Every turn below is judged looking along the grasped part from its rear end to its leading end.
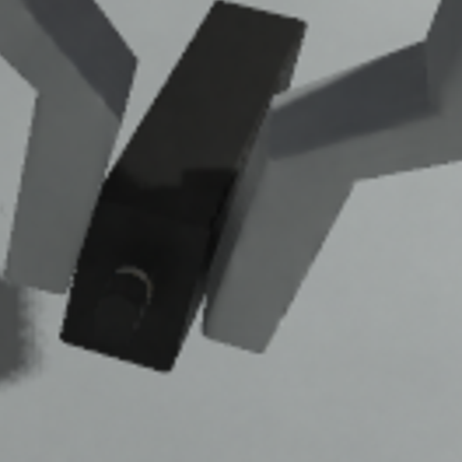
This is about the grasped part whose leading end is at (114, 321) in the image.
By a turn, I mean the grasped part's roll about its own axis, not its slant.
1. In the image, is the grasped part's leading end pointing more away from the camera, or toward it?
toward
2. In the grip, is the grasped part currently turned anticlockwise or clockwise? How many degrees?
4° clockwise
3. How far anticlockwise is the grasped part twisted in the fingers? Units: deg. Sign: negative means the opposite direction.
-4
